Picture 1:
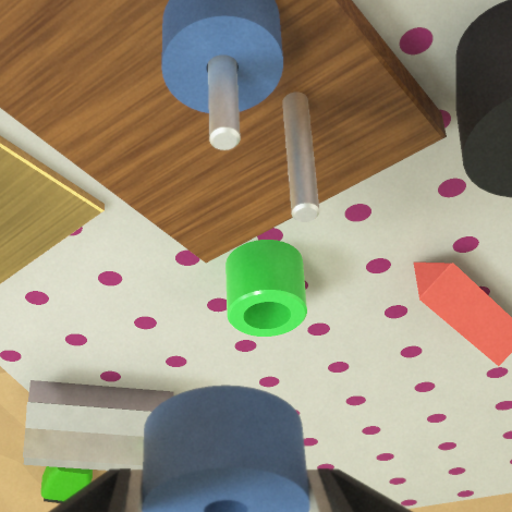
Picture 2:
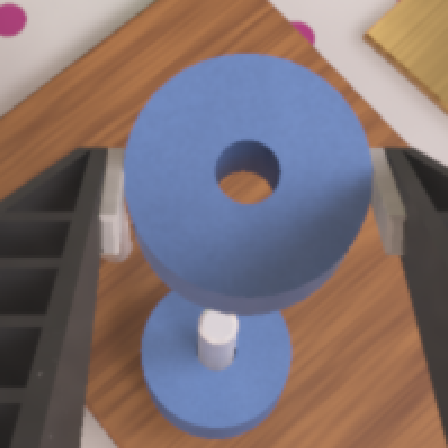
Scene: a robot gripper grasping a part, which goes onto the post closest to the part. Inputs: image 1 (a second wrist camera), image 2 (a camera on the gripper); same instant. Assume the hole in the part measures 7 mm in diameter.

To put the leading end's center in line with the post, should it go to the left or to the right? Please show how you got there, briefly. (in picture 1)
Leading end at [222, 430], post at [224, 141]
Gap along the axis ≈ 67.3 mm
Pushed straight on, it lands at [215, 142]
Its miss has a component of 9.6 px to the left
Scale that way ≈ 4.85 px/mm
Offset = 9.6 / 4.85 = 2.0 mm
=> right
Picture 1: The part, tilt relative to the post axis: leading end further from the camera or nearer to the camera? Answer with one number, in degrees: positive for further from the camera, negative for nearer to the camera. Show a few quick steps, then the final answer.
Leading end at [222, 430]
10 mm back along its center line: [224, 482]
If it were straight, that would be at [224, 485]
The difference has a component of 2.3 px nearer to the camera
At about 2.61 px/mm, that's 2.3 / 2.61 = 0.9 mm
Its tail end leans asin(0.9 / 10) = 5° that way, so its leading end points further from the camera
=> 5
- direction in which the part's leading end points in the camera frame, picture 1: [-0.01, -0.80, 0.60]
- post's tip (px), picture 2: [218, 323]
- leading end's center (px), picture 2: [243, 201]
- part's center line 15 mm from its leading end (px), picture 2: [247, 171]
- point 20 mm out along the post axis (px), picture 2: [220, 295]
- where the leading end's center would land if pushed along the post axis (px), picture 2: [230, 322]
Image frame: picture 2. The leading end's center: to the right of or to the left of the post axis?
right
